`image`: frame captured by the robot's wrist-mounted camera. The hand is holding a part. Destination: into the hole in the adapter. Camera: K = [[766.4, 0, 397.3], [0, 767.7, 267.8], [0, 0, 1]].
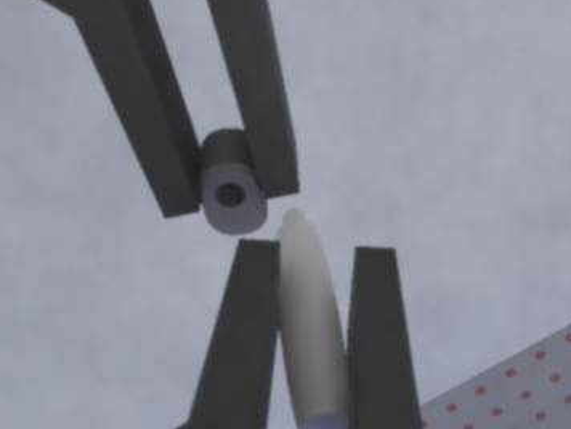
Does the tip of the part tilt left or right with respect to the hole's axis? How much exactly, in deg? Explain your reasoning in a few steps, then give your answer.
Tip at (293, 212)
50 mm back along its center line: (319, 391)
If it were straight, that would be at (306, 382)
The difference has a component of 13.8 px right
At about 5.57 px/mm, that's 13.8 / 5.57 = 2.5 mm
Its back end leans asin(2.5 / 50) = 3° that way, so its tip points left
Answer: Left, 3°
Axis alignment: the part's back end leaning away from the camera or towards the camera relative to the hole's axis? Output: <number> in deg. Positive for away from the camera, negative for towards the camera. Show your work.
Tip at (293, 212)
50 mm back along its center line: (319, 391)
If it were straight, that would be at (306, 382)
The difference has a component of 10.3 px away from the camera
At about 3.59 px/mm, that's 10.3 / 3.59 = 2.9 mm
Its back end leans asin(2.9 / 50) = 3° that way, so its tip points towards the camera
Answer: 3
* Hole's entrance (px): (230, 195)
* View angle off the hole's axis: 36°
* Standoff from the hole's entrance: 5.1 mm
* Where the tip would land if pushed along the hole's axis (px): (292, 198)
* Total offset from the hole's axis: 14.2 mm
